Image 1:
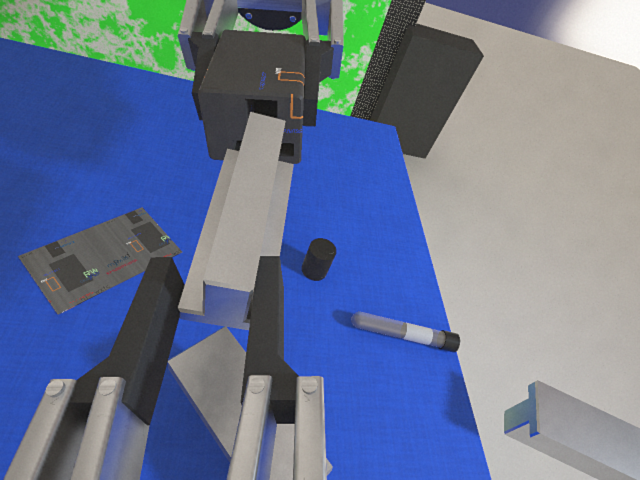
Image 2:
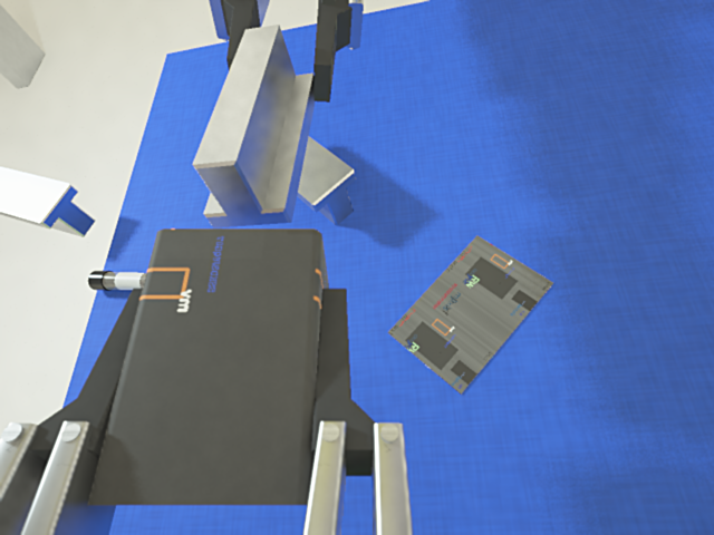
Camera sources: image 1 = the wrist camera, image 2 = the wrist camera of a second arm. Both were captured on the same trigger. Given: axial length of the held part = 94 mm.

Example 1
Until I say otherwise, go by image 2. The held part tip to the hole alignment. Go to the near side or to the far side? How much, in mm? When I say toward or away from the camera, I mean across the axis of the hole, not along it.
5 mm to the far side
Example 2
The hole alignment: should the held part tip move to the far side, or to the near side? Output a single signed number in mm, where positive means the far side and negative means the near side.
5
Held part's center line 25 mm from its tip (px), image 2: [247, 154]
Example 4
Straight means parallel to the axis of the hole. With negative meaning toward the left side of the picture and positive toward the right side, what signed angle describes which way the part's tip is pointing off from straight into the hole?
-5°
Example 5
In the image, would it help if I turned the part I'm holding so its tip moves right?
Yes
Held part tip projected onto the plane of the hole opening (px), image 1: [267, 119]
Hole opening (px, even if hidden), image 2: [237, 257]
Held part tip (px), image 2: [234, 198]
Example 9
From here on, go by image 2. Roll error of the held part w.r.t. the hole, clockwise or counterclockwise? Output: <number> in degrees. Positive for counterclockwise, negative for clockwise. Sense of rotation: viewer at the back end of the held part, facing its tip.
-11
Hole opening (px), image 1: [262, 129]
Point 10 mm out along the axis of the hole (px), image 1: [260, 139]
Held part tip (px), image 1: [263, 143]
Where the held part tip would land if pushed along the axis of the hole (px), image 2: [225, 248]
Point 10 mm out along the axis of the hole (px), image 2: [240, 234]
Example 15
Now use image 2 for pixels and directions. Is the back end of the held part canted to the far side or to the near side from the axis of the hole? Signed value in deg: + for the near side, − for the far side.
-4
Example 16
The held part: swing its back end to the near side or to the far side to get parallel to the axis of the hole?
Near side
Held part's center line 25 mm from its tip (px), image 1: [255, 177]
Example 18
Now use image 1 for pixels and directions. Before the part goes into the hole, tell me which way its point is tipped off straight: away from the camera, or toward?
Toward
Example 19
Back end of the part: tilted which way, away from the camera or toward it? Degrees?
Away from the camera, 6°
